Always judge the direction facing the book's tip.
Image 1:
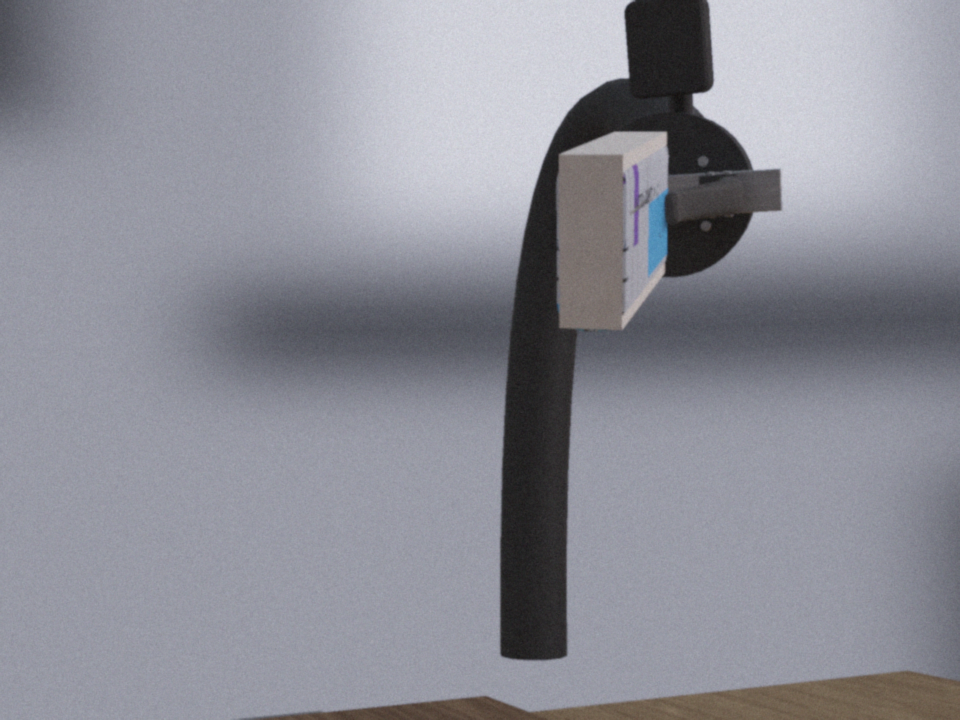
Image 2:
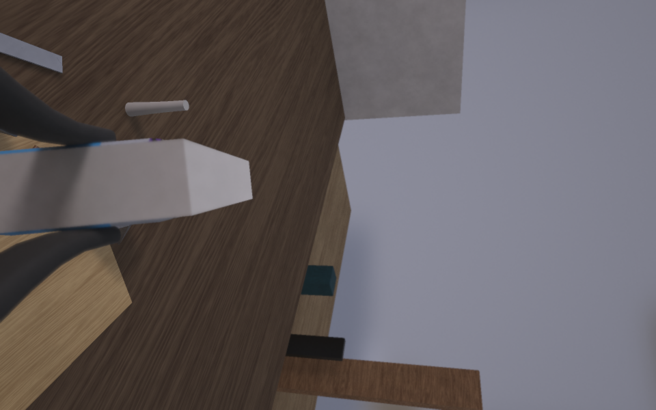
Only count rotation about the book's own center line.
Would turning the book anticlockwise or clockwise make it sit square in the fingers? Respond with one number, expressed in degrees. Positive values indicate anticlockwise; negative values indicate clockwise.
+4
